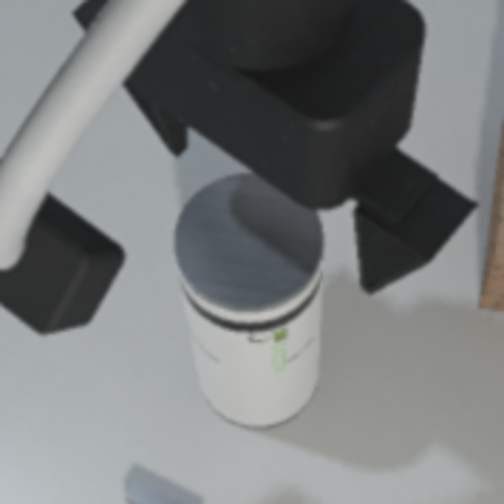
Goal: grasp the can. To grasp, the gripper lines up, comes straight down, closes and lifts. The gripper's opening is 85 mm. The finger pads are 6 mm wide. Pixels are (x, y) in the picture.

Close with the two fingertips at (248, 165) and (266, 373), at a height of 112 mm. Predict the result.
It's held firmly, and lifts cleanly.
